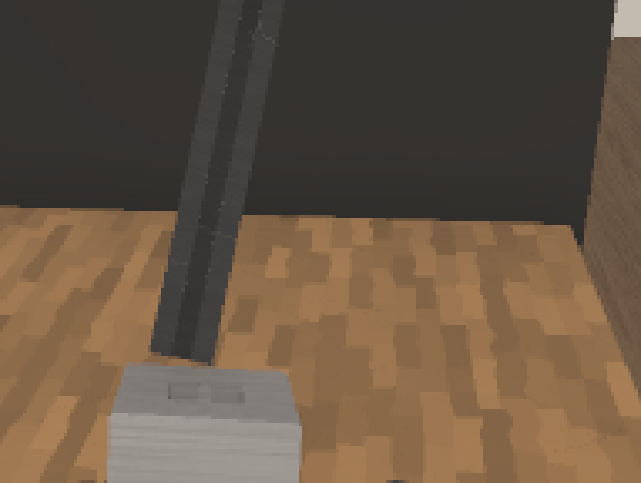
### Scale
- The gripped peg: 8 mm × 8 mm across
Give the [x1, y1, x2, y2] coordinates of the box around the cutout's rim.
[168, 378, 243, 403]
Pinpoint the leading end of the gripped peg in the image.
[180, 358]
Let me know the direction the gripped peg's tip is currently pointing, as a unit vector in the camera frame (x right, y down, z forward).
[-0.20, 0.97, -0.09]
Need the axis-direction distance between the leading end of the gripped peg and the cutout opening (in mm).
3.3 mm
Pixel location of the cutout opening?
[205, 390]
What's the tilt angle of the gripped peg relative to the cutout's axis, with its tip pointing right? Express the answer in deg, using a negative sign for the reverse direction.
-9
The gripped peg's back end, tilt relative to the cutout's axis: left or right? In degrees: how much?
right, 9°
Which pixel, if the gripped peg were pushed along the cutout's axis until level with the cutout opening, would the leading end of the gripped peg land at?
[179, 383]
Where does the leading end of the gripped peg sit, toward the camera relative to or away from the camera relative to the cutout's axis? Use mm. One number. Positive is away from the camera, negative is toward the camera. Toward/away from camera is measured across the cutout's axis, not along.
2.5
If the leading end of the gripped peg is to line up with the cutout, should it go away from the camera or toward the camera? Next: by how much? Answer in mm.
toward, 2.5 mm
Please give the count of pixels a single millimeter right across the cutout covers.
8.0
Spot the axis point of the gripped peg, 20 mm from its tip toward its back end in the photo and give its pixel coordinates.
[211, 205]
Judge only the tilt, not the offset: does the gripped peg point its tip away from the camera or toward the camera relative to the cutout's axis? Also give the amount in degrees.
toward, 14°
